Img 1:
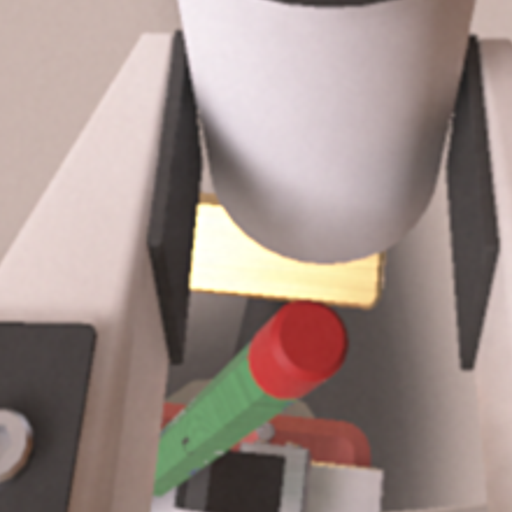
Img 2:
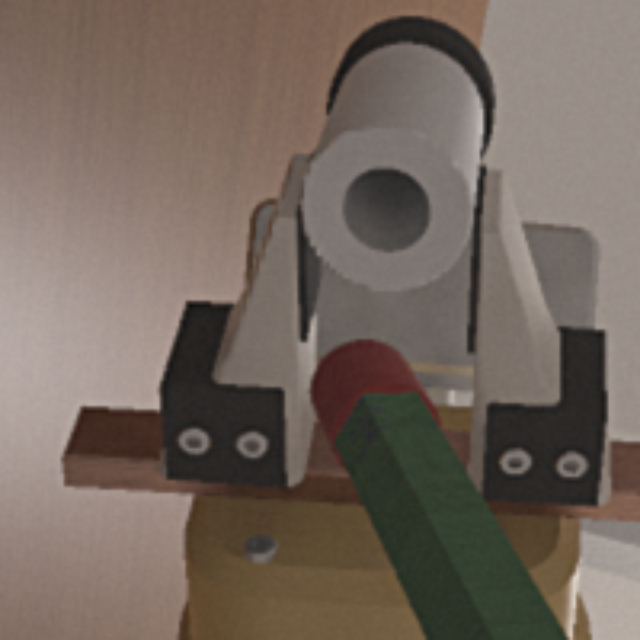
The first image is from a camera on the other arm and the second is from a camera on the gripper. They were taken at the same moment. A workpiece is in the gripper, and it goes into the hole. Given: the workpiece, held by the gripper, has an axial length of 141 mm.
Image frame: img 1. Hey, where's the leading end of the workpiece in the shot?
(311, 337)

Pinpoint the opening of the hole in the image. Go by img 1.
(324, 156)

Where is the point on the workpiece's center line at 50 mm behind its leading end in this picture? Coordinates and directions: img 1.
(227, 408)

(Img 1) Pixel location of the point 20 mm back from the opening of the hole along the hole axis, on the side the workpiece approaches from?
(323, 235)

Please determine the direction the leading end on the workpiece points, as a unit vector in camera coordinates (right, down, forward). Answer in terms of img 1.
[0.27, -0.48, -0.84]

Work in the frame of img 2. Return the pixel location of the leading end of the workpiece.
(360, 385)

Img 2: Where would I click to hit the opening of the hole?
(386, 210)

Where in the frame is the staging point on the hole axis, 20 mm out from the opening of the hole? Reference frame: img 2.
(373, 264)

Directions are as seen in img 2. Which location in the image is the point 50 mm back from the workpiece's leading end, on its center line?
(485, 616)

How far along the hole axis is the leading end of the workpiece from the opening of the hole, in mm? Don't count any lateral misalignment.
50 mm

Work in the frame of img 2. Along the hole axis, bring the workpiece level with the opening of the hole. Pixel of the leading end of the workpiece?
(396, 227)

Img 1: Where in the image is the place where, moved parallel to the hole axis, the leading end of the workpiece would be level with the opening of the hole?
(310, 177)

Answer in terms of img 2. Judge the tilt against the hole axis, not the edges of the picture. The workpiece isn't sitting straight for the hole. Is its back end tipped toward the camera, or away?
Toward

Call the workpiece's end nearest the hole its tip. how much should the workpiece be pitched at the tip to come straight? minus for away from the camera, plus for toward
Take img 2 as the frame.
+6°

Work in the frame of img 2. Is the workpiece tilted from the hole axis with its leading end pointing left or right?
left

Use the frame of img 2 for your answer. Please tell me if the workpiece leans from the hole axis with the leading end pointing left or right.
left

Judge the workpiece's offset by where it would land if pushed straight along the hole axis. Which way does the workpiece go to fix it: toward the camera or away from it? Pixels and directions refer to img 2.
Toward the camera, 2 mm.

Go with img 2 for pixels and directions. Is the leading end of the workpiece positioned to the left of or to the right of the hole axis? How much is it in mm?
right, 2 mm

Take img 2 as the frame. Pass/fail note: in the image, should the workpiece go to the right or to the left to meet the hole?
To the left

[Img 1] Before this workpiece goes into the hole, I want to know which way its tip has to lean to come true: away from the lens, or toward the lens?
Away from the lens
